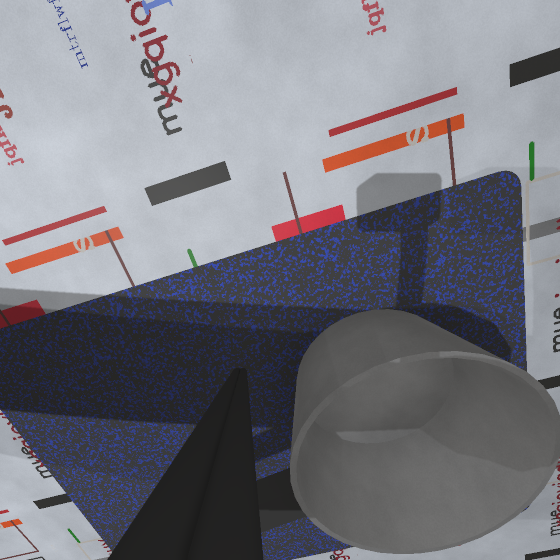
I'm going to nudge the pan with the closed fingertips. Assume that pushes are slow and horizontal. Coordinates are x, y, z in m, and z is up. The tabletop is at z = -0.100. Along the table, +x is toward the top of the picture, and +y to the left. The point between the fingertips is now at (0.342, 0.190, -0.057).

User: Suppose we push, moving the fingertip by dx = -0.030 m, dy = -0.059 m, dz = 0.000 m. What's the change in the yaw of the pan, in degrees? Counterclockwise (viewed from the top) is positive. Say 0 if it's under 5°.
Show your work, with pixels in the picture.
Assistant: The push goes from (240, 371) to (340, 412).
In the picture, it goes mostly right.
The center of mass is at (378, 412). Projected to the push's height, it's at (388, 434).
The push's line passes through the center of mass.
Pushing right, through the center of mass, slides it with almost no turn.
Answer: 0

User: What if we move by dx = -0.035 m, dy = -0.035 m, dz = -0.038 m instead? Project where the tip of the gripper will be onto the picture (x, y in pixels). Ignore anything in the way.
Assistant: (295, 378)

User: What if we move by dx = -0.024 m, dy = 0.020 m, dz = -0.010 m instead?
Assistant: (213, 393)

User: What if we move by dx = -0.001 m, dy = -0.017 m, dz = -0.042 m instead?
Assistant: (272, 335)

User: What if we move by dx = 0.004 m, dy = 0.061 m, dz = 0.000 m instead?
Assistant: (131, 364)

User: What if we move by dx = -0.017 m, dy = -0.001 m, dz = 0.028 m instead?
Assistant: (234, 439)
